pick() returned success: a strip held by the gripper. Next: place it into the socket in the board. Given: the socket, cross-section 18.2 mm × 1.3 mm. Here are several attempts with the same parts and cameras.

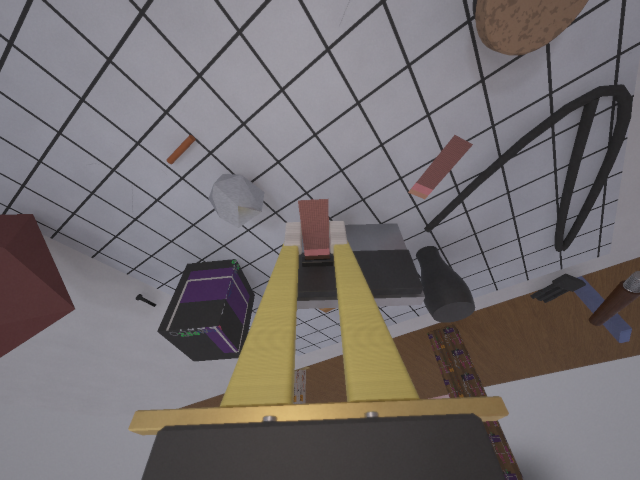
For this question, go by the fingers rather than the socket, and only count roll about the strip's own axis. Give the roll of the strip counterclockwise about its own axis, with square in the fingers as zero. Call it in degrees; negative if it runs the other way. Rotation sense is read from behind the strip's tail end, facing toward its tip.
0.0
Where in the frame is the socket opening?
(317, 259)
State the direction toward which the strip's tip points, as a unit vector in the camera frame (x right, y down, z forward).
[0.04, 0.71, 0.70]

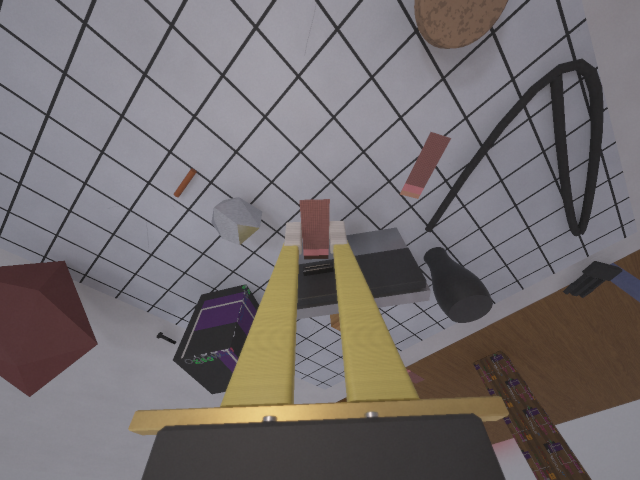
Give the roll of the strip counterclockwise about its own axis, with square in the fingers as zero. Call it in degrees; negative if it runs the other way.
0.0
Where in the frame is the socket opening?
(317, 266)
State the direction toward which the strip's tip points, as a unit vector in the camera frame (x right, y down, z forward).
[0.01, 0.71, 0.70]

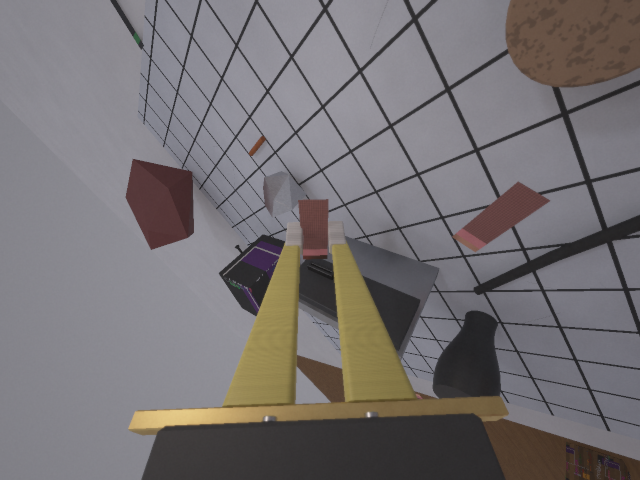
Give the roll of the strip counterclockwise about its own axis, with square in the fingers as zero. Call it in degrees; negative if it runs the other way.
-0.5
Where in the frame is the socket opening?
(321, 267)
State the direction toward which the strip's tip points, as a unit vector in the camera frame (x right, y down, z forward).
[0.01, 0.71, 0.70]
